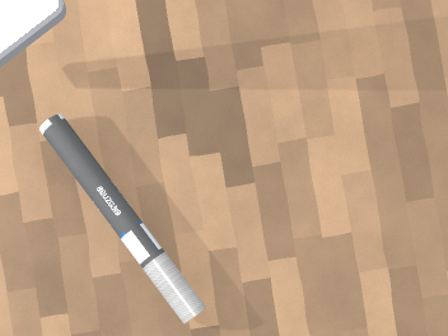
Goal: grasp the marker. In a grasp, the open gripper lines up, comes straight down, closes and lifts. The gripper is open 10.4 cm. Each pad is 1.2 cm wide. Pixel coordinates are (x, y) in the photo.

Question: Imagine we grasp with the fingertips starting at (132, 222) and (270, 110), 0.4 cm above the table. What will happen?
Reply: A finger hits the marker on the way in.
